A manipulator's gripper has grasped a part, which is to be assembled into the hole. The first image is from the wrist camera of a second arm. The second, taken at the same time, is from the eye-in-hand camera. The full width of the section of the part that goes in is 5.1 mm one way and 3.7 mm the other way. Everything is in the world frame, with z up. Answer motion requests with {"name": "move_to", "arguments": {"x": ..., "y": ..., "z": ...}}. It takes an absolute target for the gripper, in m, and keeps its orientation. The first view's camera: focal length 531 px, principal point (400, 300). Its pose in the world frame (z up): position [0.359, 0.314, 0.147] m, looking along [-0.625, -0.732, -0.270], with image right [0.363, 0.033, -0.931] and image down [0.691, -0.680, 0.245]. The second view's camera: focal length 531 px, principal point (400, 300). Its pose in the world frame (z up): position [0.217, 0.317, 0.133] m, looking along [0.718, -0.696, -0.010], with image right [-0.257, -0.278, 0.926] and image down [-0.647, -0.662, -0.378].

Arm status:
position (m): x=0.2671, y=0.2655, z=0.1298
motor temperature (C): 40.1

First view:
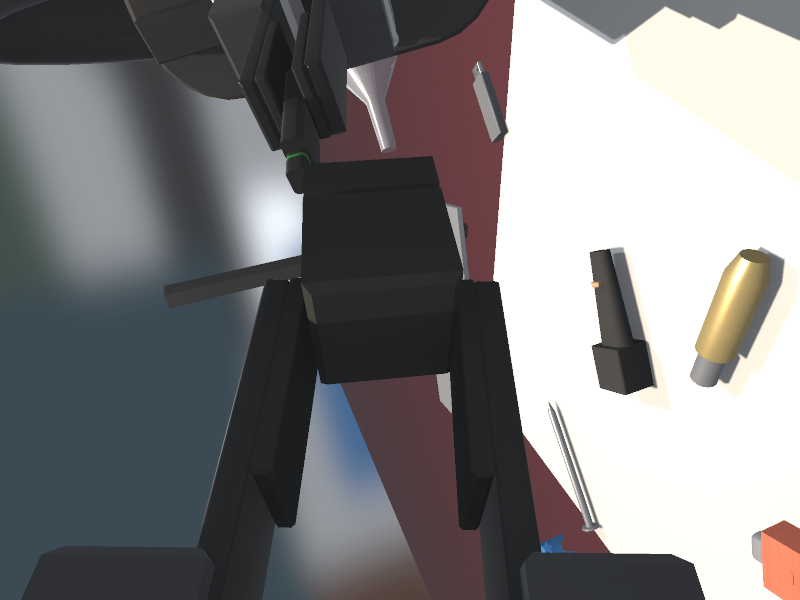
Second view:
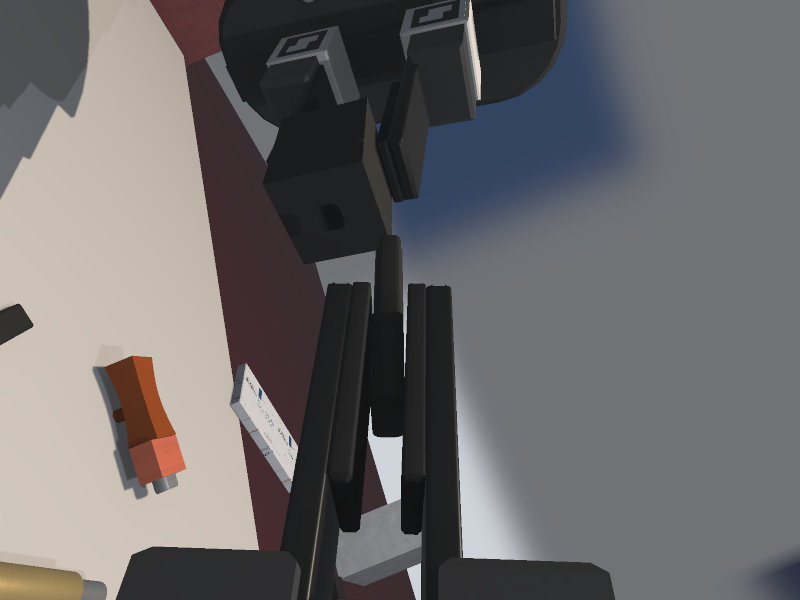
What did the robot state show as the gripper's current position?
x=0.2671, y=0.2655, z=0.1298
